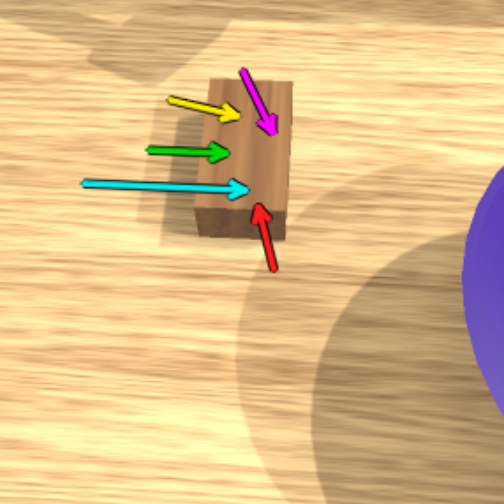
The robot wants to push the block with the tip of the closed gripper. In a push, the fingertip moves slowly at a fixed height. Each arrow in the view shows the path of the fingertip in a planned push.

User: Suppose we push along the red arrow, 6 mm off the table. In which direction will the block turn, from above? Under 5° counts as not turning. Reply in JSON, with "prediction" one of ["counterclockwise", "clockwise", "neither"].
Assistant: {"prediction": "neither"}

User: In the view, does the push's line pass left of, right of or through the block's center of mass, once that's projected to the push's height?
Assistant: Through it

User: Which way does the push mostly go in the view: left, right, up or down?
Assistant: up

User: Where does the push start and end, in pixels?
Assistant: From (273, 269) to (258, 206)
